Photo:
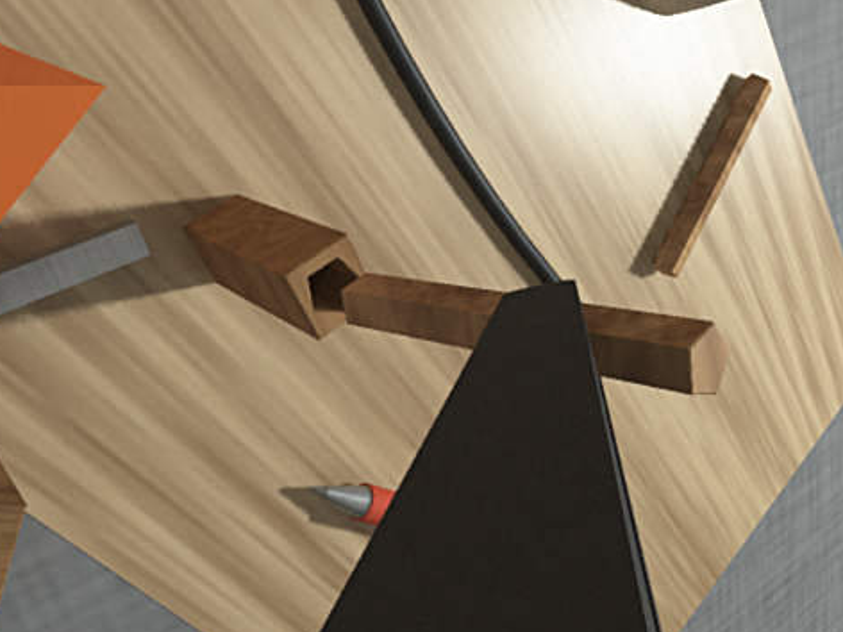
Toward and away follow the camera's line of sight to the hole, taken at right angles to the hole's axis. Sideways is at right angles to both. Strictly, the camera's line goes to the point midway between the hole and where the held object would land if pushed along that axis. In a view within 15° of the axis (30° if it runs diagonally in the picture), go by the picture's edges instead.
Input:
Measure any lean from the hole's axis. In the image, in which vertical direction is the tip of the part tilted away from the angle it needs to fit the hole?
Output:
Down

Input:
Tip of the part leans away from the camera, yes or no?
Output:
No

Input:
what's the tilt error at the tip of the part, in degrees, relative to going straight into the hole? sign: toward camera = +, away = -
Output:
+3°

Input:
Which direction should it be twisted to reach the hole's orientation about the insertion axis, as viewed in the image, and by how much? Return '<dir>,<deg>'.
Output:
counterclockwise,3

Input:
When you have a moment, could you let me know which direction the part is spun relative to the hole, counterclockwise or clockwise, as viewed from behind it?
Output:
Clockwise

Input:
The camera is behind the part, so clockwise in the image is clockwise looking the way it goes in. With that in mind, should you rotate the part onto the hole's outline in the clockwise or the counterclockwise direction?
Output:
Rotate it in the counterclockwise direction.
